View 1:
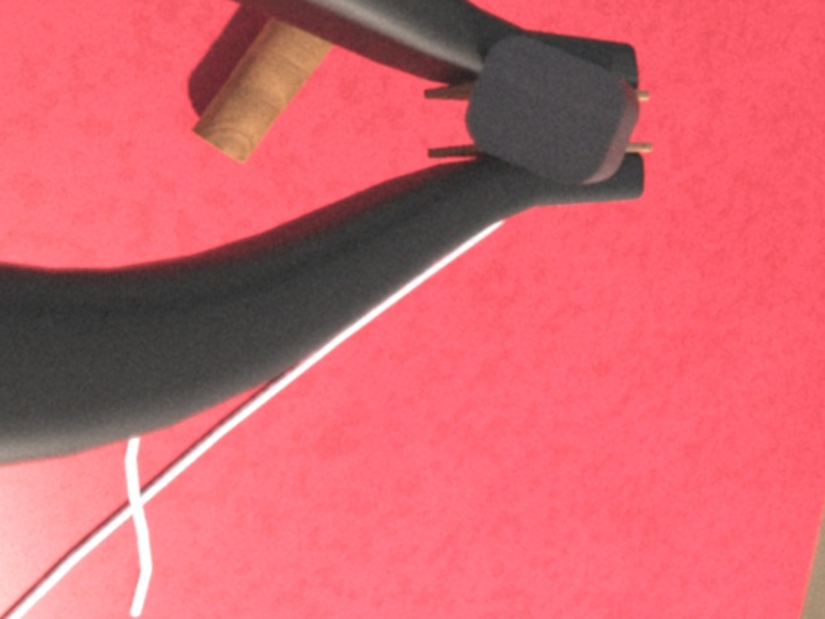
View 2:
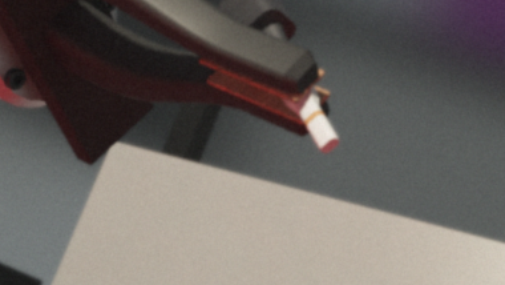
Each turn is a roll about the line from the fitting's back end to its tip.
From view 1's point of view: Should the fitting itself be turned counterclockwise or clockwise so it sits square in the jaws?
counterclockwise
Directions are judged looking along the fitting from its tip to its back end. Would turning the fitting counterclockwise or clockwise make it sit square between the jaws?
clockwise
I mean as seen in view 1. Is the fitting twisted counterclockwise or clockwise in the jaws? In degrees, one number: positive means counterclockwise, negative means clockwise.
-26
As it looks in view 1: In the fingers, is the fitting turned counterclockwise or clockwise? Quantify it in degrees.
26° clockwise
